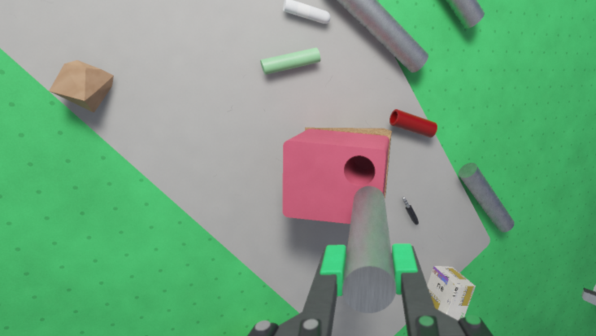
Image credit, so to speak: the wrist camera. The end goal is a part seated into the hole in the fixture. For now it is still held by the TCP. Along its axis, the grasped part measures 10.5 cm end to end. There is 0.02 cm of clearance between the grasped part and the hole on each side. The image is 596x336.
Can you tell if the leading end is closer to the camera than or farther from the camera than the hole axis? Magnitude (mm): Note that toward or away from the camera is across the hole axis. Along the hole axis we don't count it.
16 mm farther
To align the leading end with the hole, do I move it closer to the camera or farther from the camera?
Closer
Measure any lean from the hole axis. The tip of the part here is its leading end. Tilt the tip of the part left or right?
Right
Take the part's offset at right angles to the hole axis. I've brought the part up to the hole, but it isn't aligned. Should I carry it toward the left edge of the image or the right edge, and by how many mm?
The left edge, 14 mm
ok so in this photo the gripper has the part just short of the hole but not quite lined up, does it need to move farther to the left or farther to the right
farther to the left
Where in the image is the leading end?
(369, 200)
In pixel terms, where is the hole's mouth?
(359, 170)
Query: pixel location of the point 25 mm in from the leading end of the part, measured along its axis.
(369, 214)
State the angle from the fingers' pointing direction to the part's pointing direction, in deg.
0
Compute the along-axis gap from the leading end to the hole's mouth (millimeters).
7
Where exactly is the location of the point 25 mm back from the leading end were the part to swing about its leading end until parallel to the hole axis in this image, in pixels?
(365, 214)
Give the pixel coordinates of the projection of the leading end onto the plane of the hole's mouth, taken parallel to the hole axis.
(370, 197)
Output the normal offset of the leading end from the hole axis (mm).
21
